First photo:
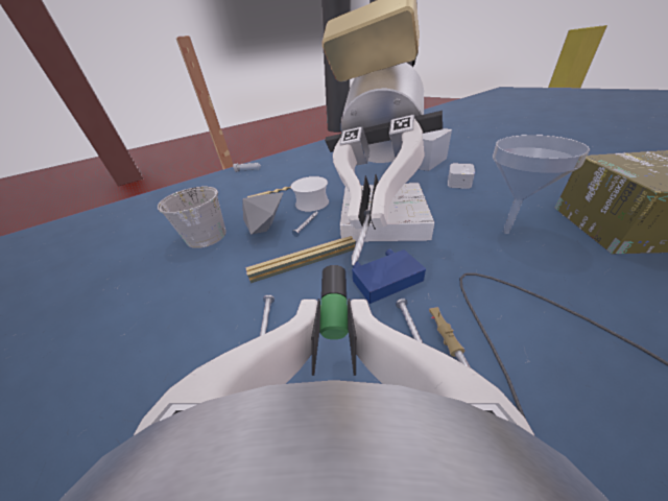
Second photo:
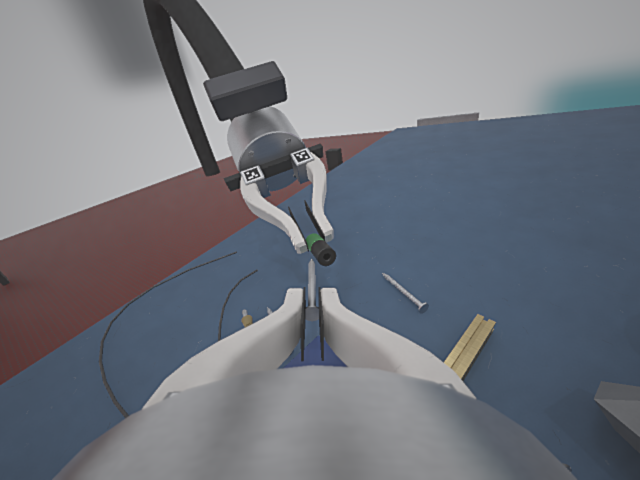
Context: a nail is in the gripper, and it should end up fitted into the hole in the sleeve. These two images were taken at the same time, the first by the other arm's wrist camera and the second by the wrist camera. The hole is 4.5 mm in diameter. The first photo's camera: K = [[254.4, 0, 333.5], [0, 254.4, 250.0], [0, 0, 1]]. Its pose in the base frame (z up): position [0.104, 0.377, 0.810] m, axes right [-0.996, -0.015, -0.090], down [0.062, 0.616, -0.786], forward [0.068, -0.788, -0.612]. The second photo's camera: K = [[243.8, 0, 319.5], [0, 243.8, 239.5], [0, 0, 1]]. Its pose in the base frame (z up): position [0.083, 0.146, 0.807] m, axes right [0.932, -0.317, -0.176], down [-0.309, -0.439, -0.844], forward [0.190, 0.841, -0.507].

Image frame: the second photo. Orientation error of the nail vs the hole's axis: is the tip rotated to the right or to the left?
right

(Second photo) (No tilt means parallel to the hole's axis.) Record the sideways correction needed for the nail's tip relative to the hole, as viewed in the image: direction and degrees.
Left, 14°

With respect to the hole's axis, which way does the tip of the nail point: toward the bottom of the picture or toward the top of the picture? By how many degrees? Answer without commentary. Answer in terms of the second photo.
up, 9 deg

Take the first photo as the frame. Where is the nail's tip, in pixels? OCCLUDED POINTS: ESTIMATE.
[352, 265]

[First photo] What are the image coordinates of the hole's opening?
[334, 272]

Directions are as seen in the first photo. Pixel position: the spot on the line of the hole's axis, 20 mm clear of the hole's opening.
[334, 245]

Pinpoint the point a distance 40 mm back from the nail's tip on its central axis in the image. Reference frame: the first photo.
[367, 222]

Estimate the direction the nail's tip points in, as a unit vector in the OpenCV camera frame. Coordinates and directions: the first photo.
[-0.28, 0.66, -0.70]

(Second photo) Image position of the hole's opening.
[327, 257]

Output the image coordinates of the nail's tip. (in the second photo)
[311, 259]

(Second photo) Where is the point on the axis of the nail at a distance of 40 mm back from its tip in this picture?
[312, 301]

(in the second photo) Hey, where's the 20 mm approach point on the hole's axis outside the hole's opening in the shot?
[337, 269]

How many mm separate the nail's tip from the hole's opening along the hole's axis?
2 mm

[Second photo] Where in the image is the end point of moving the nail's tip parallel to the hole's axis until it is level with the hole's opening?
[311, 258]

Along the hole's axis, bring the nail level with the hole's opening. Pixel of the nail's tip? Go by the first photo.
[352, 267]
